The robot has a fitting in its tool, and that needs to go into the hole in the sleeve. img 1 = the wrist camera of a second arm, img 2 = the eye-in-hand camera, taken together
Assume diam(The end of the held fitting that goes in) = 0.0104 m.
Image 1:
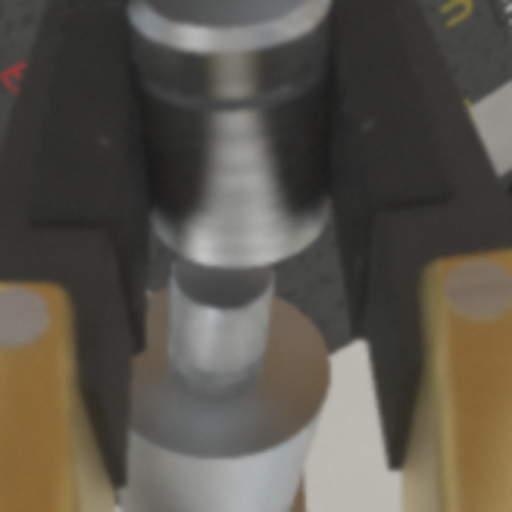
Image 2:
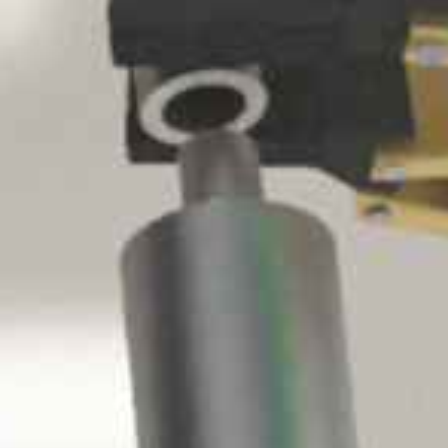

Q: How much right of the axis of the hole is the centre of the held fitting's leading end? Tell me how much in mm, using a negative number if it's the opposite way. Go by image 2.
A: +0.6
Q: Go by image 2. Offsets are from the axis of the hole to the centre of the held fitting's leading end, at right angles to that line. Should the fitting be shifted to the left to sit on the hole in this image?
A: Yes
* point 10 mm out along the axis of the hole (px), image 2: (216, 172)
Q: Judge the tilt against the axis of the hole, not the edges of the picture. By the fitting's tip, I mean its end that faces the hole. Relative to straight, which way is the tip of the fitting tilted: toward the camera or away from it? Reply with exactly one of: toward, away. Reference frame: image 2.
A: away
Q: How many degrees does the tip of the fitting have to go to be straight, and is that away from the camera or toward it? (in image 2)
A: 6°, toward the camera
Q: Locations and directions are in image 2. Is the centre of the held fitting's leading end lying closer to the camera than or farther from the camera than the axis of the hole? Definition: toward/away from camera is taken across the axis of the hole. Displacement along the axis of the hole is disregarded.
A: closer
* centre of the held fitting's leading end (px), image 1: (222, 273)
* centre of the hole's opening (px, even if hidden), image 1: (240, 207)
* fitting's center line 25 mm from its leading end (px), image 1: (212, 405)
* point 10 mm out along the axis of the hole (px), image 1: (244, 279)
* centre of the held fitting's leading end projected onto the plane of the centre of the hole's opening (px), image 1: (218, 211)
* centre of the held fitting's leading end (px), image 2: (217, 153)
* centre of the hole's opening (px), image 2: (204, 109)
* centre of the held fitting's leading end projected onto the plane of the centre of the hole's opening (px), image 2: (207, 100)
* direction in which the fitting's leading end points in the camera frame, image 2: [-0.09, -0.89, 0.44]
